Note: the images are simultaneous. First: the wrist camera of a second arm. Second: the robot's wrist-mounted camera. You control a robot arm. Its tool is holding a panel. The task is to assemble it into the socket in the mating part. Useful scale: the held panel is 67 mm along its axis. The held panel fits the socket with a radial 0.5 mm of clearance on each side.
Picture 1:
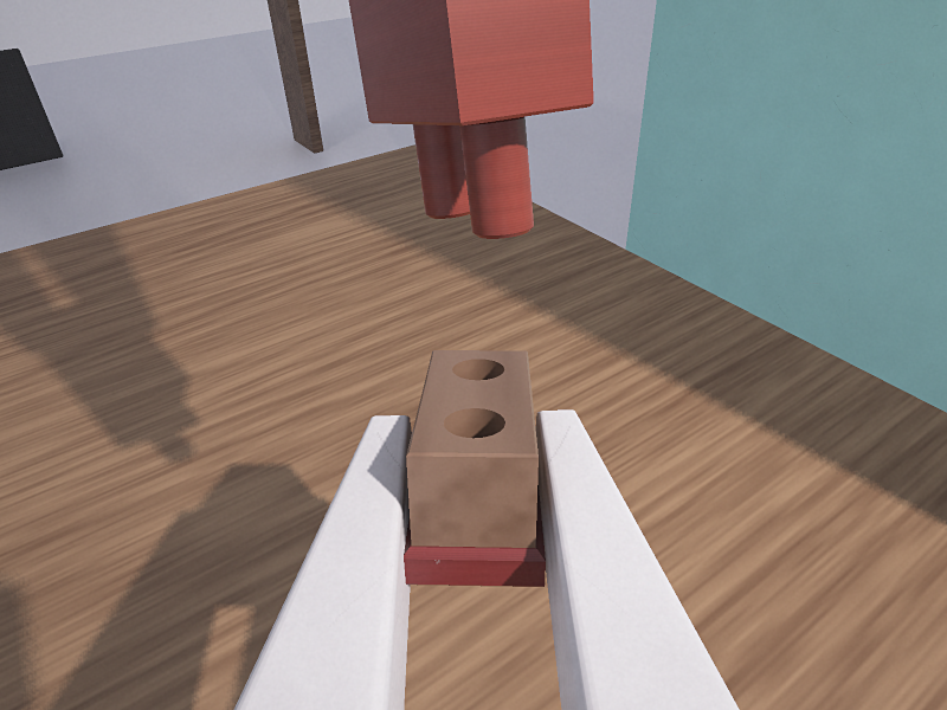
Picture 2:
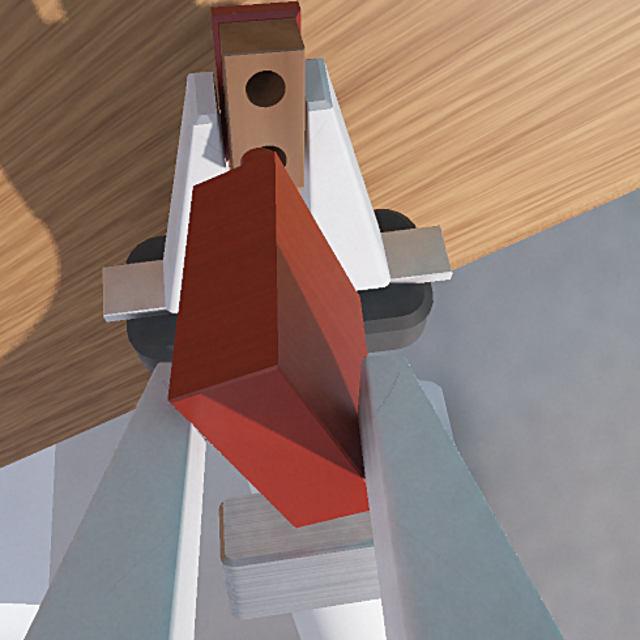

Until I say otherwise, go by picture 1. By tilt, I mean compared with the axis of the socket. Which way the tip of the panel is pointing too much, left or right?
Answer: It points too much to the right.
